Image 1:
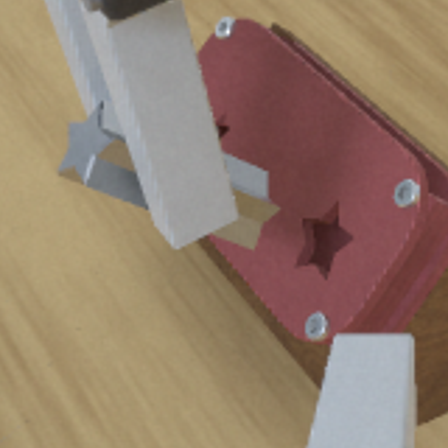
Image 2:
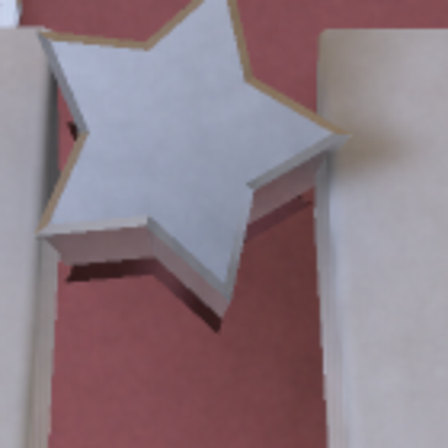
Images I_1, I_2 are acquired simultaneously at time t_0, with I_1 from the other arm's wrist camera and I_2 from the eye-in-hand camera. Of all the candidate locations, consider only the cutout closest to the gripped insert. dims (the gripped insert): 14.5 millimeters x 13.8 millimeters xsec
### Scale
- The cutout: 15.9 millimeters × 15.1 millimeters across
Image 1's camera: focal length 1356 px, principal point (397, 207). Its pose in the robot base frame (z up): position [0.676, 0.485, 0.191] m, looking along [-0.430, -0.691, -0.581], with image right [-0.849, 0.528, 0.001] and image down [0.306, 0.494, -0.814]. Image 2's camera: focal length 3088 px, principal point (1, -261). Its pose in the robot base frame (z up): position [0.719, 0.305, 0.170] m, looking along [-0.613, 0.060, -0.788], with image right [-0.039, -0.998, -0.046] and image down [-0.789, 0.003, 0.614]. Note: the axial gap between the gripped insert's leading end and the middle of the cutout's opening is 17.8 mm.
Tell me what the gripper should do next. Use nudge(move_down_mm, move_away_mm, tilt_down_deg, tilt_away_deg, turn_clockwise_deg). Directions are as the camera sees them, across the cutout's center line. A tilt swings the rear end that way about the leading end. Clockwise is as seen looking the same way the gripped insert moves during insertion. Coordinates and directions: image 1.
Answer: nudge(0.1, -0.2, 0, 0, 0)
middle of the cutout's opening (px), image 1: (322, 240)
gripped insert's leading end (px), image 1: (253, 212)
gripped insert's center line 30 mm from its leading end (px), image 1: (119, 158)
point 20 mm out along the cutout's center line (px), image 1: (245, 209)
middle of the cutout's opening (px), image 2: (175, 202)
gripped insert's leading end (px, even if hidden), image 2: (178, 184)
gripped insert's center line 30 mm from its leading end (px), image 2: (176, 144)
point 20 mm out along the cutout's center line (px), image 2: (174, 181)
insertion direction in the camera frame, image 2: [0.06, 0.20, 0.98]
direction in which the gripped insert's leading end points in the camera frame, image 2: [0.06, 0.20, 0.98]
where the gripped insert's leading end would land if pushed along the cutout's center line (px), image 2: (179, 202)
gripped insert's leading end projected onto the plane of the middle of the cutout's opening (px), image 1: (322, 240)
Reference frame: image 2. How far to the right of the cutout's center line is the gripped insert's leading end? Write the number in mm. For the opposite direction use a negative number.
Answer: 0
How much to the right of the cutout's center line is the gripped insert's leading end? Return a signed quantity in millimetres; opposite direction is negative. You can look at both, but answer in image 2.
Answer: 0
